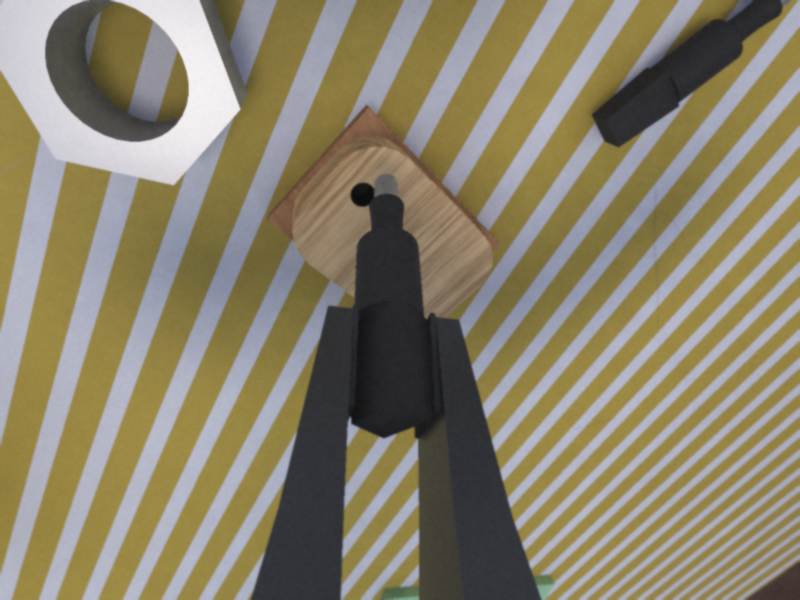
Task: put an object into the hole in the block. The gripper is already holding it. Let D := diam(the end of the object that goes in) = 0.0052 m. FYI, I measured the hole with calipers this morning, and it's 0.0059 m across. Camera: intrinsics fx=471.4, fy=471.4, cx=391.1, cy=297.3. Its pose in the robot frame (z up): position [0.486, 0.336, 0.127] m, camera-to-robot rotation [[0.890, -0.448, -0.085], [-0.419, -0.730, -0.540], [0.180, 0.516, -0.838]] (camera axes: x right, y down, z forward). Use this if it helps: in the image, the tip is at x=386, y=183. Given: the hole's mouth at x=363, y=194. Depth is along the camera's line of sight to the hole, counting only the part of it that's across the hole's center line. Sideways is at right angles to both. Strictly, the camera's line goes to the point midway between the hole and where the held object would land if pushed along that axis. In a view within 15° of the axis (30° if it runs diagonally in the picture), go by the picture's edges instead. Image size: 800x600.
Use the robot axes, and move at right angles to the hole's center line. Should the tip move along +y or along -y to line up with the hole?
-y

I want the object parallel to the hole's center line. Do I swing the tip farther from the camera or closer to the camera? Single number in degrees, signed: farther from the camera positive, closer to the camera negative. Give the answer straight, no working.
14

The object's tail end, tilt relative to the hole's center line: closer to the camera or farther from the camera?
farther
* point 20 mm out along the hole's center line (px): x=375, y=226
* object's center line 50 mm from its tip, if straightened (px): x=450, y=301
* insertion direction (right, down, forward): [-0.18, -0.52, 0.84]
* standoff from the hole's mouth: 11 mm
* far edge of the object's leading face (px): x=390, y=192

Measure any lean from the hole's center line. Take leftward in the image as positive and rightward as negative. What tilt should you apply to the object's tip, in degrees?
15°

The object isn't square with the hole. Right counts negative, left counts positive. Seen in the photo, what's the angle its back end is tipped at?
15°
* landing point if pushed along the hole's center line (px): x=378, y=168

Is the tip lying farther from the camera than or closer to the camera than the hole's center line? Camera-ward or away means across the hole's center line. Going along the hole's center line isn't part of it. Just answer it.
closer

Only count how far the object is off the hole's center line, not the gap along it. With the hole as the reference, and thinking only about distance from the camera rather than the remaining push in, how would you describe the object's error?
Closer to the camera than the target

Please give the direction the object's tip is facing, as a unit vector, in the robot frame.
[0.27, 0.22, -0.94]
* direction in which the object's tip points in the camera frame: [-0.02, -0.77, 0.64]
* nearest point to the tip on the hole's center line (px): x=369, y=211

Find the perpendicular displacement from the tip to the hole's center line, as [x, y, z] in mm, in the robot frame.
[-6.2, -4.0, 0.0]

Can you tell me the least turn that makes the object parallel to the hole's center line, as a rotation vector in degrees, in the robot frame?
[-13, 16, 0]

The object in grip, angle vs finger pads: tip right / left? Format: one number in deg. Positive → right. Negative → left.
0
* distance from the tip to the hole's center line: 7 mm
